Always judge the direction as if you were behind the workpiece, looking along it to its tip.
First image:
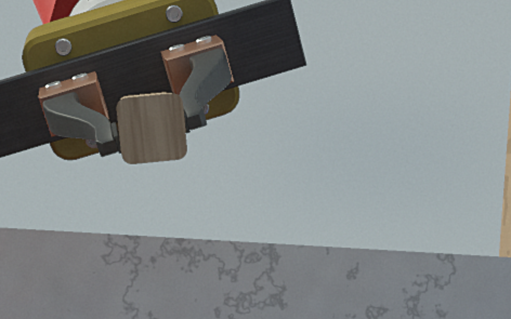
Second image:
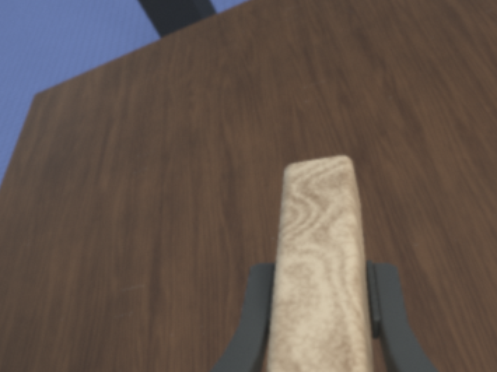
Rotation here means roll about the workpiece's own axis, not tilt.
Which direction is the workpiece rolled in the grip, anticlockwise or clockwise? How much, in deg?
Anticlockwise, 11.1°

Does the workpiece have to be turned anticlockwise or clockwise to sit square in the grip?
Clockwise
